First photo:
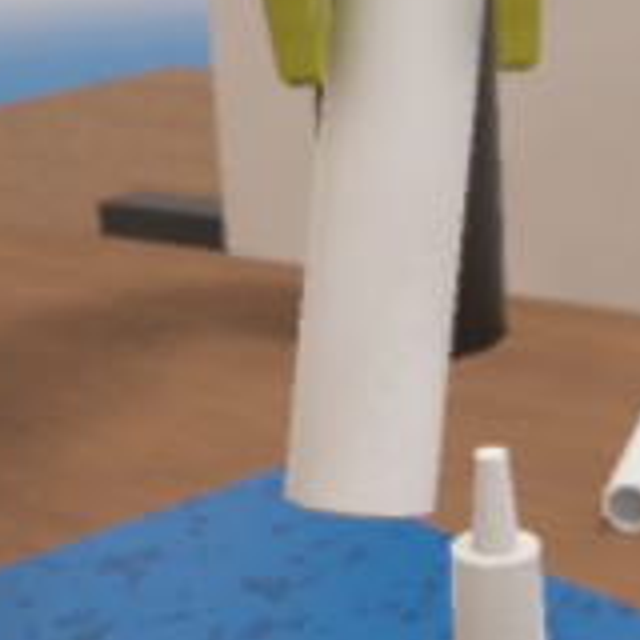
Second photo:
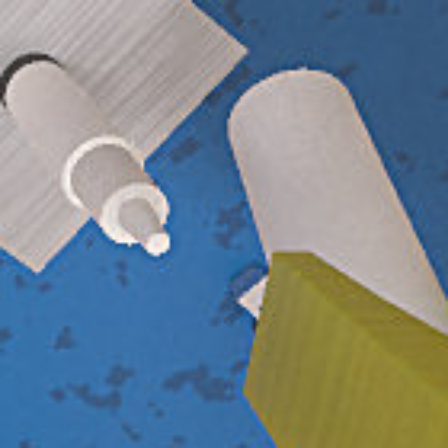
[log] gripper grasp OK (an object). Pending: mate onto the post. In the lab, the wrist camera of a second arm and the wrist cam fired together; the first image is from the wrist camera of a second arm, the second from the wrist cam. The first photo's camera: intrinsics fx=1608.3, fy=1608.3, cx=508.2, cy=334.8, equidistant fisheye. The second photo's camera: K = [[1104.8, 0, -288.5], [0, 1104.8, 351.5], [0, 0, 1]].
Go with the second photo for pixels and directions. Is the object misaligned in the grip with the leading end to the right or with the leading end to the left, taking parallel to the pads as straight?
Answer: Right

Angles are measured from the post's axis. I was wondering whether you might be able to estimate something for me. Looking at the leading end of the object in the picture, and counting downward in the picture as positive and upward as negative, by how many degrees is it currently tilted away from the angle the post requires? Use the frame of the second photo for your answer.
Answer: -14.7°

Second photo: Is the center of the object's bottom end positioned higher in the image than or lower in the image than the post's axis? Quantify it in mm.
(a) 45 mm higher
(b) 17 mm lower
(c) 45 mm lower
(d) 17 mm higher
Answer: d

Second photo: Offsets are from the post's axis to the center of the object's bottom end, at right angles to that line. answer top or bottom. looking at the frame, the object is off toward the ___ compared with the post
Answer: top

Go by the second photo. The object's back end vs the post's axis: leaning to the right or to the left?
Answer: Left
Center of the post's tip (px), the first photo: (491, 452)
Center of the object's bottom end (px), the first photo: (359, 504)
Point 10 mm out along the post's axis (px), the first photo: (487, 355)
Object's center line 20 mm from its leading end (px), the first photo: (381, 275)
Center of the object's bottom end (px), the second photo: (288, 118)
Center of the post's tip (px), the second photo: (158, 243)
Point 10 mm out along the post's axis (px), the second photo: (184, 277)
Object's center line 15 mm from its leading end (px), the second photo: (317, 192)
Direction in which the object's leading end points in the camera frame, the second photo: [0.17, -0.68, 0.71]
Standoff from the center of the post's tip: 2 mm
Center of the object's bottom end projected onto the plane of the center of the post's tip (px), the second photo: (280, 112)
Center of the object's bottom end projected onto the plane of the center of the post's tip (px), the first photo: (361, 528)

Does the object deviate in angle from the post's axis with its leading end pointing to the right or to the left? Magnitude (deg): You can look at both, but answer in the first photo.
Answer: 8.7 deg left

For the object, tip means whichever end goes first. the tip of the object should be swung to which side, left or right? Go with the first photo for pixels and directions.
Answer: right
